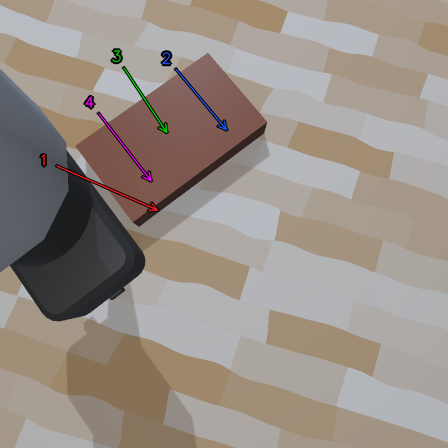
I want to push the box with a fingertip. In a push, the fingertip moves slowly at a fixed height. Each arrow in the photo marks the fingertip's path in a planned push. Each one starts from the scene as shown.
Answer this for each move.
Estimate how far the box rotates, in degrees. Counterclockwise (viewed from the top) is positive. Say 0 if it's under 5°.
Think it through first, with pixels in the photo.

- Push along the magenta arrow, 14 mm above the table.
Center of mass: [173, 139]
Path: [98, 113] to [150, 180]
Looking along the push, its line passes 39 mm right of the center of mass.
Pushing on the right turns it counterclockwise.
Answer: 37

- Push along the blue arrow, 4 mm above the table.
Center of mass: [173, 139]
Path: [175, 69] to [226, 129]
Looking along the push, its line passes 45 mm left of the center of mass.
Pushing on the left turns it clockwise.
Answer: -38
